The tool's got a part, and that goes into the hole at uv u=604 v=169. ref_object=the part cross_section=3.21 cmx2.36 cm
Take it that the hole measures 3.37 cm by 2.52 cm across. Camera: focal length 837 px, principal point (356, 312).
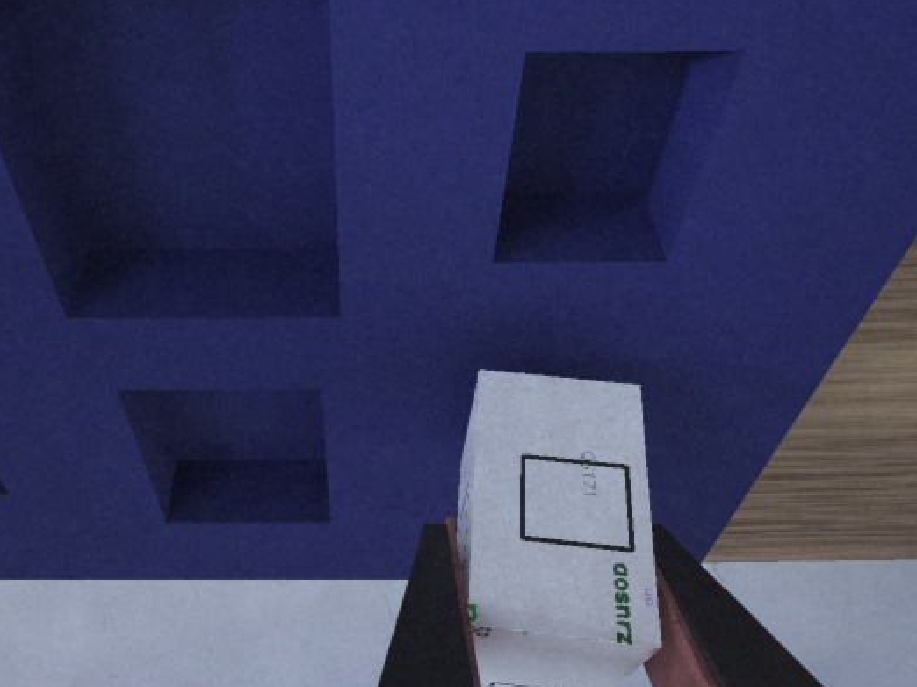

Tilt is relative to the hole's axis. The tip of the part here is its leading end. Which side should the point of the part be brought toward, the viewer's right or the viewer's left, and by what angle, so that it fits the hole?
The viewer's left, 9°
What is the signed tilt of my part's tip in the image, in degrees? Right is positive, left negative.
9°
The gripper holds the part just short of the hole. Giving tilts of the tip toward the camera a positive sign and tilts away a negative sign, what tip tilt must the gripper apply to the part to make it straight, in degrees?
-5°
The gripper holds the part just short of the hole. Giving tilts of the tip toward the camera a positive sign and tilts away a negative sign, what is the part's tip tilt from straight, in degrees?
+5°
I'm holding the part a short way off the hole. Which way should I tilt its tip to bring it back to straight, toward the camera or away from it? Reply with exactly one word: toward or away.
away
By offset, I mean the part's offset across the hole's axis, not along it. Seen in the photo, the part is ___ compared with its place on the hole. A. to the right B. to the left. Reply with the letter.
B
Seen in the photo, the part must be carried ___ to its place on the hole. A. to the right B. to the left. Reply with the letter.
A
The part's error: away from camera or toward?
Away from the camera.
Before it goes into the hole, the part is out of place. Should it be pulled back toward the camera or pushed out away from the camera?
Pulled back
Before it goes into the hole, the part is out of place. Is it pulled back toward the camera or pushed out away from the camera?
Pushed out
